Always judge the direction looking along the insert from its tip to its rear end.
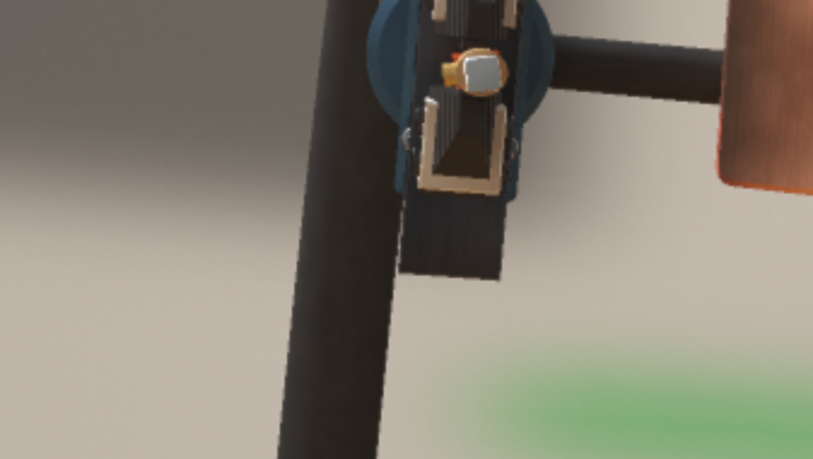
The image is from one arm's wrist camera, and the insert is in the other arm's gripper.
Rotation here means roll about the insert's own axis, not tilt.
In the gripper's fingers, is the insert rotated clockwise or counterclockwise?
Counterclockwise
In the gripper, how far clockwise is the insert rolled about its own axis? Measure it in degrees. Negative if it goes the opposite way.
-12
